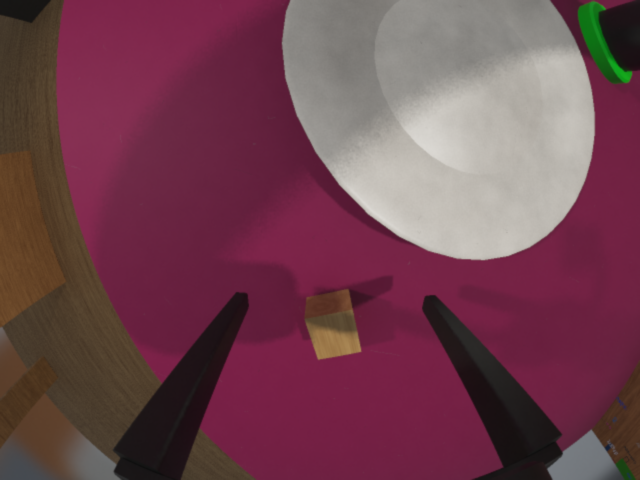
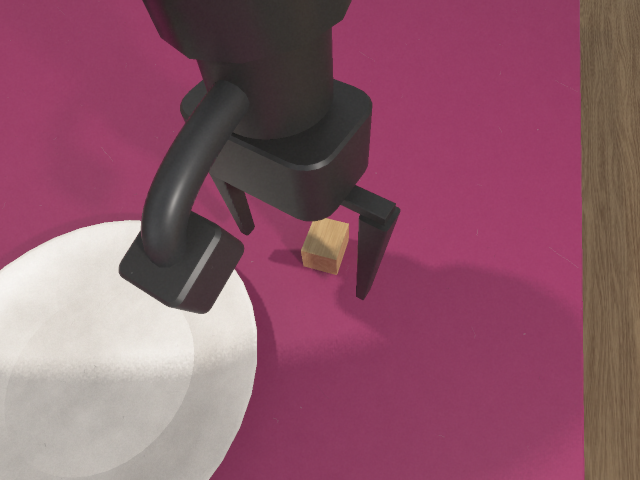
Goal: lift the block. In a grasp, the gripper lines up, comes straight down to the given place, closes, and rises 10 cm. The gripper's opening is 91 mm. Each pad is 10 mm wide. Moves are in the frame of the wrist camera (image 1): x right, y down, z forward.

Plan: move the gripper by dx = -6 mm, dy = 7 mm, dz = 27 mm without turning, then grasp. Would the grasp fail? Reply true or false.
false

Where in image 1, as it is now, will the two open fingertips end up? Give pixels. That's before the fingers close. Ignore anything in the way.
(251, 301) and (397, 304)

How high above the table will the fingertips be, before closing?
11 mm

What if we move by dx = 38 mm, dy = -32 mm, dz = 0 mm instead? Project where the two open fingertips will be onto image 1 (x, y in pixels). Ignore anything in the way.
(323, 236) and (483, 241)

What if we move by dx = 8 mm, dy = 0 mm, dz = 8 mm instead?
(266, 297) and (430, 298)

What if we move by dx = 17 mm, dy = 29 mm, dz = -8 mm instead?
(280, 359) and (451, 353)

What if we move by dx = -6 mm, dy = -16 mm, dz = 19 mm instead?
(245, 264) and (402, 268)
